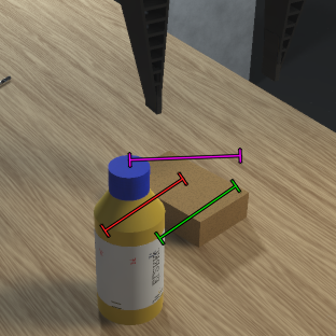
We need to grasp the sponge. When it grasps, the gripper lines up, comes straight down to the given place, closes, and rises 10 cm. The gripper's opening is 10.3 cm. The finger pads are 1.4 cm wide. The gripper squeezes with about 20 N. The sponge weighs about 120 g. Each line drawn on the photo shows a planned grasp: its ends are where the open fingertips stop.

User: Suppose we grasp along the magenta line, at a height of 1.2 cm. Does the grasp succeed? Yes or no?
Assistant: No
